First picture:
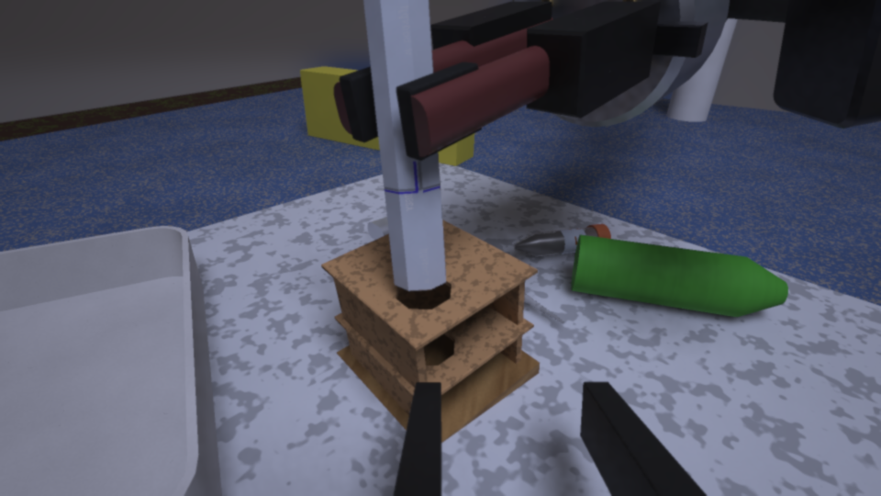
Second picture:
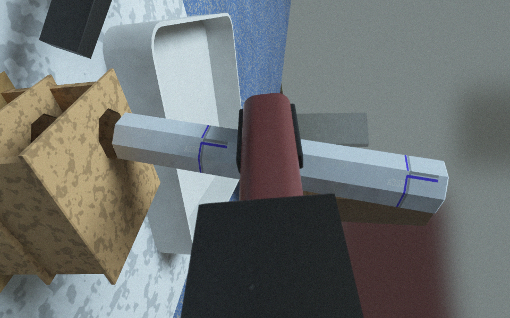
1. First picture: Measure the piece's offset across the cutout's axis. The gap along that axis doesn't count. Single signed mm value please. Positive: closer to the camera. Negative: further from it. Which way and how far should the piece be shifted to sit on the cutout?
0.8

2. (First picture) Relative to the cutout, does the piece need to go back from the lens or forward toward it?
Forward toward the lens, 0.8 mm.

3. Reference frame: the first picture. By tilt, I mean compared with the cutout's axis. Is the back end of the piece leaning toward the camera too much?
No

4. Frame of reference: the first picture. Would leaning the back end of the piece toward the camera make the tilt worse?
No

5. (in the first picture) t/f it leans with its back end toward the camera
false
